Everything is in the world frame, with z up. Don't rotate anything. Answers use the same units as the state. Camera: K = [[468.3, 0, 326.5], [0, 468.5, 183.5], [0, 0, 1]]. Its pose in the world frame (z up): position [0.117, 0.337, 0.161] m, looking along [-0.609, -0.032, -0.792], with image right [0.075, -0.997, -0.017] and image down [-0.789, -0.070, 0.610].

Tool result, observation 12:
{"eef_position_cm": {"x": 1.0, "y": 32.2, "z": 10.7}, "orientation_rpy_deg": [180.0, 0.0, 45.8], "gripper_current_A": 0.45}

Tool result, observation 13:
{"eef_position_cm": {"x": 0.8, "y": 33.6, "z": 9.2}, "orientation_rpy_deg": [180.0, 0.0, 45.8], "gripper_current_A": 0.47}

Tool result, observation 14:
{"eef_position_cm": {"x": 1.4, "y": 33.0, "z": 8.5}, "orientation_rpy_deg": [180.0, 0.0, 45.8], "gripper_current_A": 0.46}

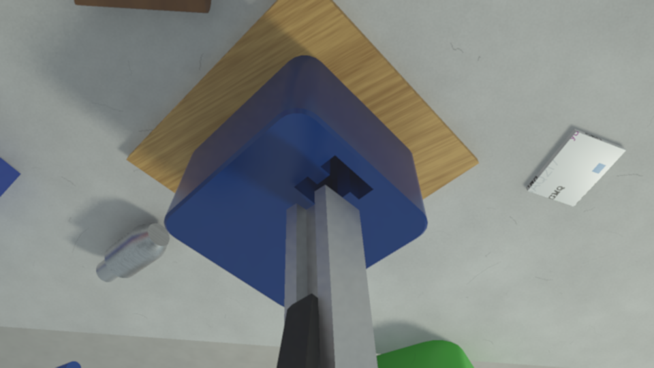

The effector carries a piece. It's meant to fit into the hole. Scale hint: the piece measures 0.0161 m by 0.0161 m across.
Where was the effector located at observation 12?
{"x": 1.0, "y": 32.2, "z": 10.7}
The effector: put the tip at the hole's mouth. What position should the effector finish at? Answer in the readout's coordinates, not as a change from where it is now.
{"x": 1.8, "y": 32.7, "z": 7.9}
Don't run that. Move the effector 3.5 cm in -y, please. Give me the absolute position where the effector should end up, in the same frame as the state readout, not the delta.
{"x": 1.4, "y": 29.5, "z": 8.5}
